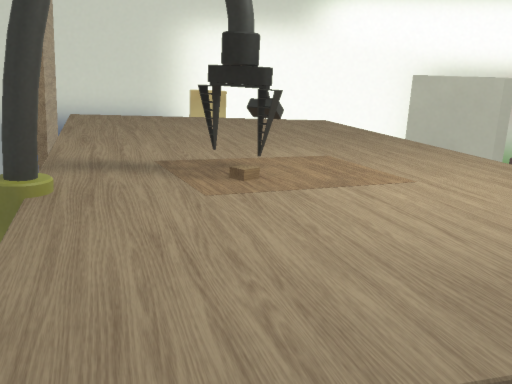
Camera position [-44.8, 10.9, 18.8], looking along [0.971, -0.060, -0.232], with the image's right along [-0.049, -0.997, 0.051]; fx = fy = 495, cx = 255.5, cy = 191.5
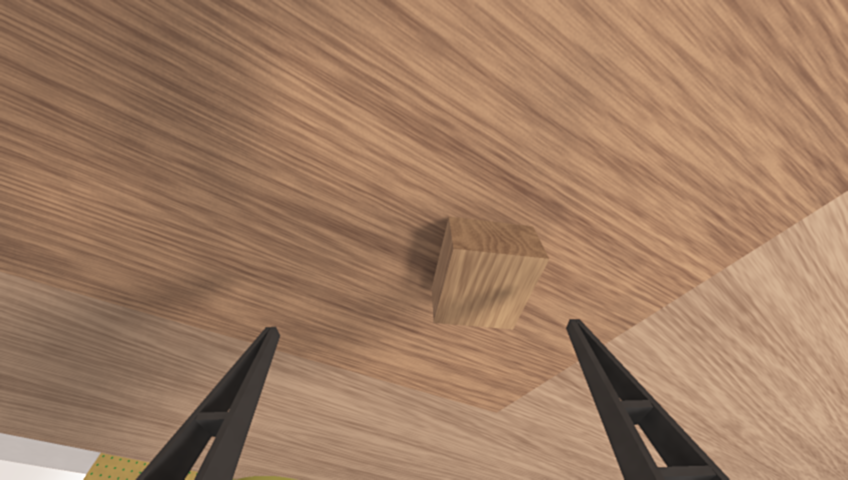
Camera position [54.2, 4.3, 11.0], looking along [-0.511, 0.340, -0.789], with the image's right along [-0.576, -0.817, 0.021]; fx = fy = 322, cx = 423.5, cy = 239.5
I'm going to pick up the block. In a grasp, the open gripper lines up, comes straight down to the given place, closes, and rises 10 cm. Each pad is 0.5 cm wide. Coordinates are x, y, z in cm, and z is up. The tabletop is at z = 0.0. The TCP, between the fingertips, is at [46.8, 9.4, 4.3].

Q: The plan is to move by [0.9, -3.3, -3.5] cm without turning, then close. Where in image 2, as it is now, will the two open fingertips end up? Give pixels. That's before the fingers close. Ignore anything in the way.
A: [349, 207] and [611, 201]

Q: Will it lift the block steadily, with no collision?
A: No

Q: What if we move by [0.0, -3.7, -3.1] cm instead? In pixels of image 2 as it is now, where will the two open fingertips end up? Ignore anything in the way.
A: [373, 223] and [633, 217]

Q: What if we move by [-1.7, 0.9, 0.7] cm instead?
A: [295, 381] and [568, 373]
